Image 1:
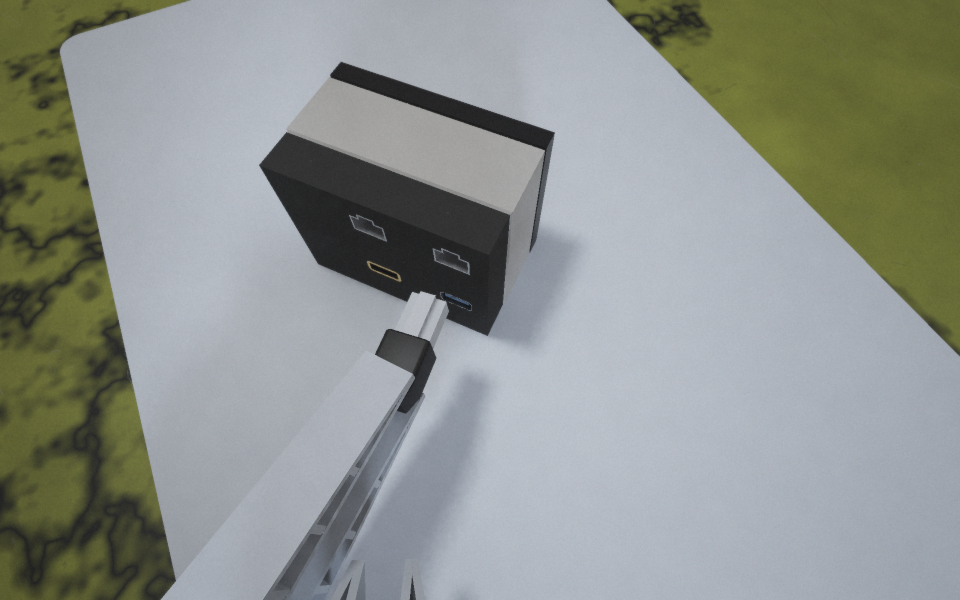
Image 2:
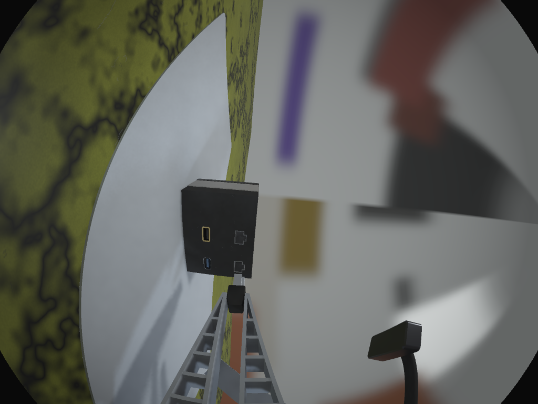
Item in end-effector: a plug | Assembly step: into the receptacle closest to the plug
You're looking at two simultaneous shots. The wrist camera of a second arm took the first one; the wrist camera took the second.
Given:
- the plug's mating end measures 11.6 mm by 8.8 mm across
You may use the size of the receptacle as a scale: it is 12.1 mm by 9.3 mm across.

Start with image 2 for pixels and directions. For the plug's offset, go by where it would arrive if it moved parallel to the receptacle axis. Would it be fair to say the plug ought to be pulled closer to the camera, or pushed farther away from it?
pulled
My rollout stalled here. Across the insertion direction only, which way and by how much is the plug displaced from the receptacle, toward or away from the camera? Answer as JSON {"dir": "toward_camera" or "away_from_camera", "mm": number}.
{"dir": "away_from_camera", "mm": 0.8}
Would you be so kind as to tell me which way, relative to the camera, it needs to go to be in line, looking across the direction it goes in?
Toward the camera
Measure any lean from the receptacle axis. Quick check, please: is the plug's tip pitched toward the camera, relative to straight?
Yes
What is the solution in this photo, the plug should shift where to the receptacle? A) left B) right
A
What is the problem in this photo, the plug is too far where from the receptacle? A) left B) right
B
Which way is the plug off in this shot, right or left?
It's off to the right.
